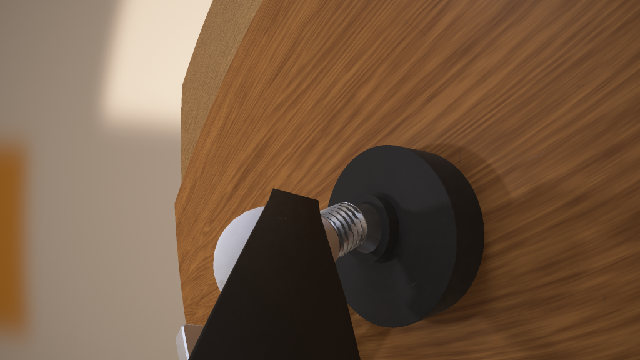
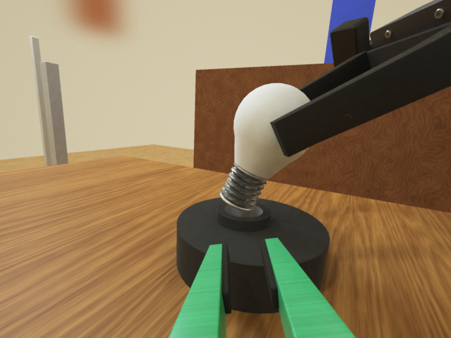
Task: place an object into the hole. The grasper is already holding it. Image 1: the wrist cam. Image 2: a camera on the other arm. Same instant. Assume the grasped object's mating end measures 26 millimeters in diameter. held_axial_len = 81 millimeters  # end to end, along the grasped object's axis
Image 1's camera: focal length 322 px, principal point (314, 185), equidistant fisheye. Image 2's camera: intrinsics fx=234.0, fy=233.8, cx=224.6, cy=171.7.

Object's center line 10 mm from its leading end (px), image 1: (338, 229)
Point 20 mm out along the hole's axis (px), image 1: (335, 230)
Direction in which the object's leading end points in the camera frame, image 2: [-0.41, 0.87, 0.28]
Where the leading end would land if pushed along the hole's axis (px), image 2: (235, 209)
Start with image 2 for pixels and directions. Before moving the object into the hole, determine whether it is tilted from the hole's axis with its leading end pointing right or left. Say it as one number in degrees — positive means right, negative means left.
-21
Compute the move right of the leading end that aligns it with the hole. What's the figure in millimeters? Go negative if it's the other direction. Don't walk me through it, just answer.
5.8
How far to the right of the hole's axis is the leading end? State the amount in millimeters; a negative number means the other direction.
-5.8
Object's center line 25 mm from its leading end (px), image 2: (251, 169)
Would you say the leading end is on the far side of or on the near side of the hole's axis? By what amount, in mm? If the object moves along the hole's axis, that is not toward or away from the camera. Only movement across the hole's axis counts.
1.9 mm to the near side
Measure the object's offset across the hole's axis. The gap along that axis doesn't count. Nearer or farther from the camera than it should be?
nearer
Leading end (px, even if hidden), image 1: (349, 223)
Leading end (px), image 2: (235, 201)
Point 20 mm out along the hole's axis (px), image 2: (245, 182)
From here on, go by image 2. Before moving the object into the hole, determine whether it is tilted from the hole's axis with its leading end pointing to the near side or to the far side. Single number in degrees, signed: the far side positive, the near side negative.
3
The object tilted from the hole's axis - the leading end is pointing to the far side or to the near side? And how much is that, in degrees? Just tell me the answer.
3 degrees to the far side
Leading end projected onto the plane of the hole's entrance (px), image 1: (357, 223)
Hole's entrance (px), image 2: (243, 209)
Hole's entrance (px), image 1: (364, 228)
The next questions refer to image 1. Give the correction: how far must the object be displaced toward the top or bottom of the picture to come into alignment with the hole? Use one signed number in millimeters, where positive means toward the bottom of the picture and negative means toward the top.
+3.0 mm
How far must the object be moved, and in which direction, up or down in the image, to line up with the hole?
3.0 mm down
